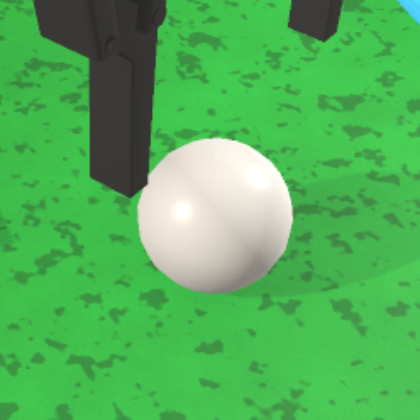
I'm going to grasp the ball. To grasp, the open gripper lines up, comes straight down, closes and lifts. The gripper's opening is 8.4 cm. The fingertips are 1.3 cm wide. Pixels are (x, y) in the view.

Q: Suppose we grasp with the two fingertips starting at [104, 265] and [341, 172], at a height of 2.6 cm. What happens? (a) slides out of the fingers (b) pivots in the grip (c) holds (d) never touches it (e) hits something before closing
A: c
